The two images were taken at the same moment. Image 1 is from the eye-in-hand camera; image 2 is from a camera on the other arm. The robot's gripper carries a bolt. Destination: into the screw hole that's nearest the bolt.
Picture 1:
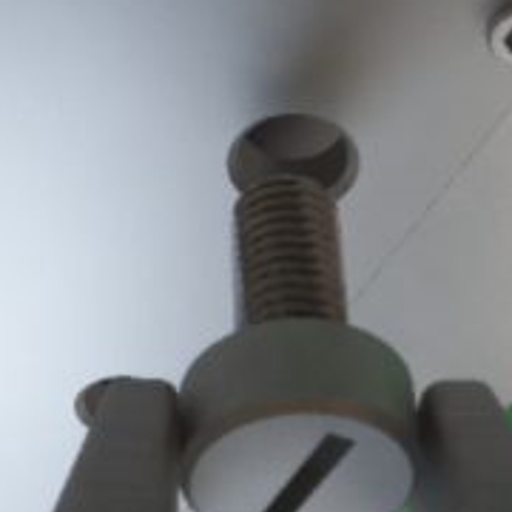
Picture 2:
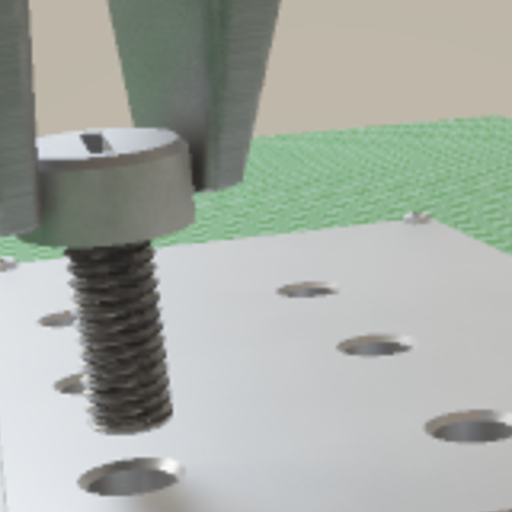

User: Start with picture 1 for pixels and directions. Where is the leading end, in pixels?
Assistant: [284, 215]
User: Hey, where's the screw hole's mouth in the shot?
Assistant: [293, 165]
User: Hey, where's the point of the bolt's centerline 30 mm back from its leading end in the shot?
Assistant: [298, 428]
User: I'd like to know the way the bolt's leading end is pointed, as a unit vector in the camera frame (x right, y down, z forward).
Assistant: [-0.05, -0.80, 0.60]
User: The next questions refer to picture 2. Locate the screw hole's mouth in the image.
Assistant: [131, 476]
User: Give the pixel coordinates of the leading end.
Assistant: [131, 420]
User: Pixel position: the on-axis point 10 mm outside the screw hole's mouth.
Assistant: [123, 406]
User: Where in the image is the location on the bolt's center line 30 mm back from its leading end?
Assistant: [102, 197]
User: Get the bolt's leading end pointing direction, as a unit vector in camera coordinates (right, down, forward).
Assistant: [0.06, 0.90, 0.42]
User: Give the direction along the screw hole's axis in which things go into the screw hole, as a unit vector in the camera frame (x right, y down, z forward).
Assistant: [0.07, 0.93, 0.37]
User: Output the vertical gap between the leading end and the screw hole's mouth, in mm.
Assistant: 8 mm
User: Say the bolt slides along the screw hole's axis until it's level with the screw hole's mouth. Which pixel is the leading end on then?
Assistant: [137, 473]
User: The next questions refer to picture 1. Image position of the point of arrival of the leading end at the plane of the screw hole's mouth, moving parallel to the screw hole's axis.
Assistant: [284, 166]
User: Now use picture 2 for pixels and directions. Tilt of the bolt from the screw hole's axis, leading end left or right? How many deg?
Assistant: 0°
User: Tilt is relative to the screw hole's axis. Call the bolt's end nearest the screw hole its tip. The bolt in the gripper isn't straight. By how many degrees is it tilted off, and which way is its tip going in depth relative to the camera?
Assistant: 3°, tip away from the camera
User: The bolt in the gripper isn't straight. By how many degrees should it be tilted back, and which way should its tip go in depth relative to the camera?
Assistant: 3°, tip toward the camera
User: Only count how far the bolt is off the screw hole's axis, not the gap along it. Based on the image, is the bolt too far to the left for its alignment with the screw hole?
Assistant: No
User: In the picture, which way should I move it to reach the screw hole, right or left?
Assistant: left
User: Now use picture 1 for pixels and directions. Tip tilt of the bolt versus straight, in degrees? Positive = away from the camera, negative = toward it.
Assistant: +3°
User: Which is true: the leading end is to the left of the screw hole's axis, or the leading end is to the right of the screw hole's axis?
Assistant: Left
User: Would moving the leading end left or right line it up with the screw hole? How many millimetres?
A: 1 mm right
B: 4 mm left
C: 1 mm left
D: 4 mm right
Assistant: A
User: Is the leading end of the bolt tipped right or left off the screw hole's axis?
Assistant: Left
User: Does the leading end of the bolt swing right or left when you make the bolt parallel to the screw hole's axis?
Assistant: Right
